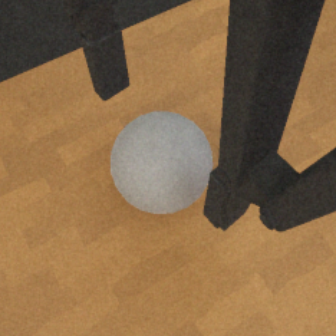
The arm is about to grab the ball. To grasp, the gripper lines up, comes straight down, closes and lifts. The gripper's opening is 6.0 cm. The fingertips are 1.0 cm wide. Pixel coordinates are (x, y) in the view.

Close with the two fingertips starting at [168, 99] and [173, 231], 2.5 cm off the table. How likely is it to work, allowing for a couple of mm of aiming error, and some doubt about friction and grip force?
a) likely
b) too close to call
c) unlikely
a
